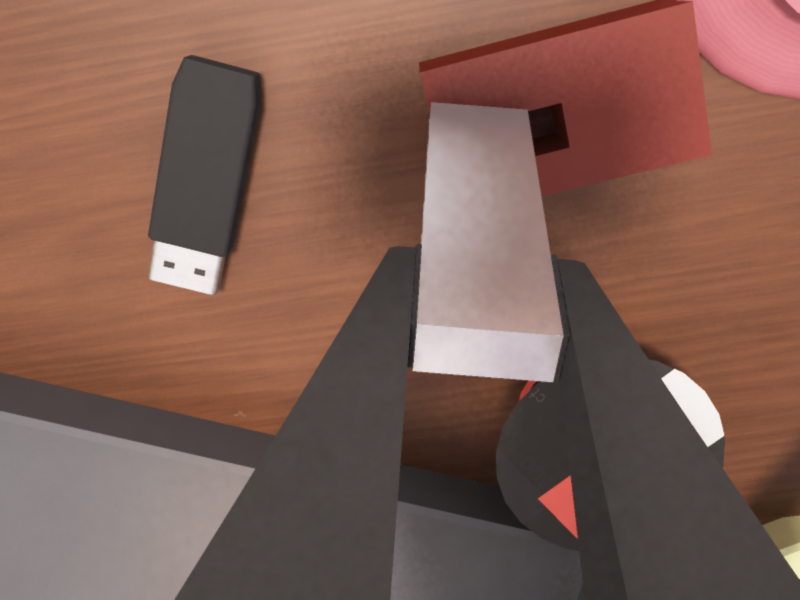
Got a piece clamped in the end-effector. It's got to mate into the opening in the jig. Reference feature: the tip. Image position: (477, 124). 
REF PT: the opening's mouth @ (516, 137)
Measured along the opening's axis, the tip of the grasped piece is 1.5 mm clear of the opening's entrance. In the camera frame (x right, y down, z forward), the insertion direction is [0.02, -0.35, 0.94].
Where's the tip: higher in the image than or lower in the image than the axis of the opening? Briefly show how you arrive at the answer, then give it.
Tip at (477, 124), opening at (516, 137)
Gap along the axis ≈ 1.5 mm
Pushed straight in, it lands at (476, 123)
Its miss has a component of 13.9 px up in the image
Scale that way ≈ 5.01 px/mm
Offset = 13.9 / 5.01 = 2.8 mm
=> Higher

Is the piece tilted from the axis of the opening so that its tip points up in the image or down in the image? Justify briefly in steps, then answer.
Tip at (477, 124)
50 mm back along its center line: (482, 266)
If it were straight, that would be at (501, 179)
The difference has a component of 90.7 px down in the image
At about 6.59 px/mm, that's 90.7 / 6.59 = 13.8 mm
Its tail end leans asin(13.8 / 50) = 16° that way, so its tip points up in the image
=> Up

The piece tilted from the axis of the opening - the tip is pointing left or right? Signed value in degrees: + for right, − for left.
2

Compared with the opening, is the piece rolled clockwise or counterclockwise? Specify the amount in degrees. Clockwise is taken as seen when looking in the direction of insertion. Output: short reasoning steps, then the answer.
Across its tip, its midline runs from (429, 121) to (524, 128)
Matched to the opening, that would run from (430, 134) to (524, 114)
So it's rolled about 18° clockwise
=> Clockwise, 18°
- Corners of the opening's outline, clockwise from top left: (462, 127), (561, 102), (569, 147), (472, 171)
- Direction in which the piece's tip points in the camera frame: [0.06, -0.60, 0.80]
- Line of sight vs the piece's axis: 25°
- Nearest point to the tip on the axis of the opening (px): (517, 138)
